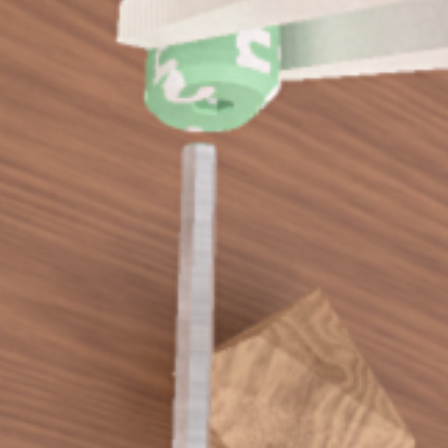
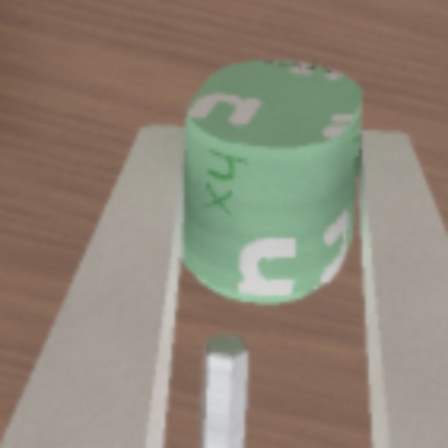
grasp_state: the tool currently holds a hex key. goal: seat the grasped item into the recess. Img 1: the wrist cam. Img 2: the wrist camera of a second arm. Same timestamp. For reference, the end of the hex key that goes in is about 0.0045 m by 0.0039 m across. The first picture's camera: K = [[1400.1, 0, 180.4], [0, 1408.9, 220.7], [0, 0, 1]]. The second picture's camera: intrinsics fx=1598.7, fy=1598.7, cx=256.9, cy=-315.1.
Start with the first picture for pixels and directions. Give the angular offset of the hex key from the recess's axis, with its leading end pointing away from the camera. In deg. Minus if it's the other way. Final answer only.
0
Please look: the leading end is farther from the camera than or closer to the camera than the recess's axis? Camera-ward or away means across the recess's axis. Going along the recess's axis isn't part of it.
Closer
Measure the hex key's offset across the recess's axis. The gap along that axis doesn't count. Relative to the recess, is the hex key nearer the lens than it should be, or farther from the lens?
Nearer
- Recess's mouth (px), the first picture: (212, 106)
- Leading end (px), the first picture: (200, 147)
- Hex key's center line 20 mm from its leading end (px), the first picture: (195, 304)
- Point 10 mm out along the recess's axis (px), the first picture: (210, 180)
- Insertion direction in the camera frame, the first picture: [0.03, -0.96, 0.29]
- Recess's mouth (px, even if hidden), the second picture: (266, 259)
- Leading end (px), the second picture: (225, 344)
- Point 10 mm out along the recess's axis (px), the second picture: (261, 354)
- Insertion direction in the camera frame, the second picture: [0.05, -0.99, -0.14]
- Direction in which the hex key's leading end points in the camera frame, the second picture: [0.05, -0.99, -0.14]
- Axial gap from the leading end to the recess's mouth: 7.3 mm
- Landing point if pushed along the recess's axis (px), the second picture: (229, 273)
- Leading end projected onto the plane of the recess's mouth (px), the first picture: (202, 92)
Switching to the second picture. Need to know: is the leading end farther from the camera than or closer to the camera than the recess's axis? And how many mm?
3.2 mm closer
